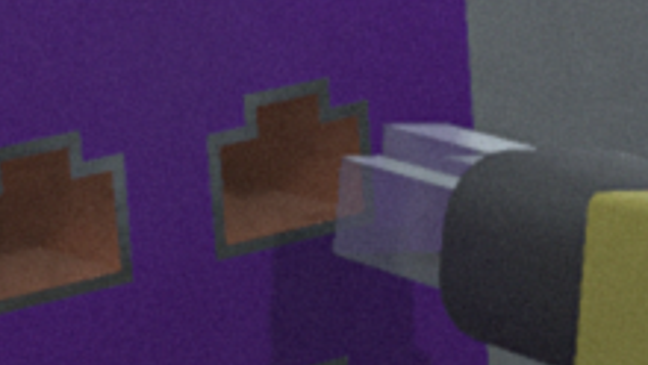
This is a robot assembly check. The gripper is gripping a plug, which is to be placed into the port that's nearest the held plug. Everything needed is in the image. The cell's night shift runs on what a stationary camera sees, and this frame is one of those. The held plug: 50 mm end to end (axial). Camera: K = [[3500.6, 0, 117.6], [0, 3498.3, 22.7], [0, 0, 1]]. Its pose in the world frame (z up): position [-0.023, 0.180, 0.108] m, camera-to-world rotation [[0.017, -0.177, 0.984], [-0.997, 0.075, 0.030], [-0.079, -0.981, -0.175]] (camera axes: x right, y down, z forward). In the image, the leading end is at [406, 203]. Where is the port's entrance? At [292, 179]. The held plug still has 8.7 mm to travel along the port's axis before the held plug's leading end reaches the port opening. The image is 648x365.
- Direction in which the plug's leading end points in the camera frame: [-0.50, -0.13, 0.85]
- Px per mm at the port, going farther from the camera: 11.4
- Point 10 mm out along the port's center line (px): [380, 200]
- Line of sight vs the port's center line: 38 degrees
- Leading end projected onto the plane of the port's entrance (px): [329, 185]

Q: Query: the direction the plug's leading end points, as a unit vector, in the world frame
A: [0.85, 0.52, 0.01]

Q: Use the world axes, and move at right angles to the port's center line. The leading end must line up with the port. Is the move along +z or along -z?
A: +z

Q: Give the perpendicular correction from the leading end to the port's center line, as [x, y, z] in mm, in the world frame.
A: [-1.8, 2.6, 1.1]

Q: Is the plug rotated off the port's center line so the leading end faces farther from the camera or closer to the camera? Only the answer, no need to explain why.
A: Farther

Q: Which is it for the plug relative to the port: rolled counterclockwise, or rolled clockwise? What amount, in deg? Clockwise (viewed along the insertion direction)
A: 10 degrees clockwise

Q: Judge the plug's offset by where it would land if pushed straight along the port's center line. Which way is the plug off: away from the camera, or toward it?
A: away

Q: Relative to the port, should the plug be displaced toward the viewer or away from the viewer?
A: Toward the viewer

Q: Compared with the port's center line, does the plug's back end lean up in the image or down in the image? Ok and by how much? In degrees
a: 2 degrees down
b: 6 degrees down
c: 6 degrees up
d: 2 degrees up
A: a

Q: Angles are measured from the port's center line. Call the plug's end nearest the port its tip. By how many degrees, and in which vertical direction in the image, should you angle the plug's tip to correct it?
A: 2° down
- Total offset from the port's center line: 3 mm
